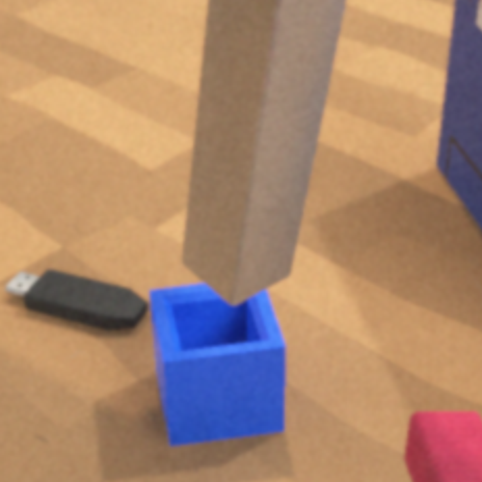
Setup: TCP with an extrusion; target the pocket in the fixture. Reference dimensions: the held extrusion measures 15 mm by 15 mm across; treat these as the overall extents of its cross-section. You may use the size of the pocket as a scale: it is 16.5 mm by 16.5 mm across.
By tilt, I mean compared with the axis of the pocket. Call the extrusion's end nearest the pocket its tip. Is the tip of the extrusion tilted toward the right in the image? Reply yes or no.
no
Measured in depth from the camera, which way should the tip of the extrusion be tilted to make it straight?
Toward the camera
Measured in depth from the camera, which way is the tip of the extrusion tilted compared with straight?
Away from the camera
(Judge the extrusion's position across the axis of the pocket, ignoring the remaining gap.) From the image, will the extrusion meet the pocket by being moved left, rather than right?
Yes
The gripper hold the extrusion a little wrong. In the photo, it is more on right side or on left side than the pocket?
Right side
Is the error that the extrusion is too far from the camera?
No
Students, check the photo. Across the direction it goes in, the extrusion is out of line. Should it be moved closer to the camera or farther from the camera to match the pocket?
Farther
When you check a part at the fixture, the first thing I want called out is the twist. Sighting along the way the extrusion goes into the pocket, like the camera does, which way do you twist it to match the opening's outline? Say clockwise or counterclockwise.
clockwise
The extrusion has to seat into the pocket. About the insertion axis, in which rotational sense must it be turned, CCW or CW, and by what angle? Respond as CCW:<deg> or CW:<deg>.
CW:32
